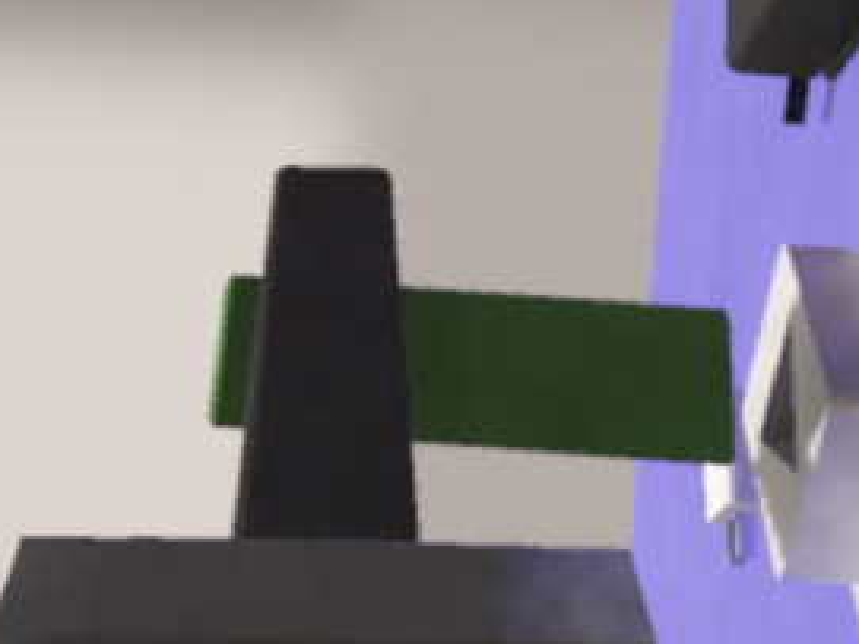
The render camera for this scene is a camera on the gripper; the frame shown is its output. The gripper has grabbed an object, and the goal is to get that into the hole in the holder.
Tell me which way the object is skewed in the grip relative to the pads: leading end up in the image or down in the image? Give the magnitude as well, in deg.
down, 1 degree
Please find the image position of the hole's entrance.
(781, 407)
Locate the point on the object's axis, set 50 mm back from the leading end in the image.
(254, 368)
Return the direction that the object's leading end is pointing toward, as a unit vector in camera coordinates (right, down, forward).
[1.00, 0.07, -0.05]
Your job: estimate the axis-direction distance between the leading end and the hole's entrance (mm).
6 mm
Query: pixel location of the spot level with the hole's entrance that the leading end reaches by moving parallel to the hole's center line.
(781, 407)
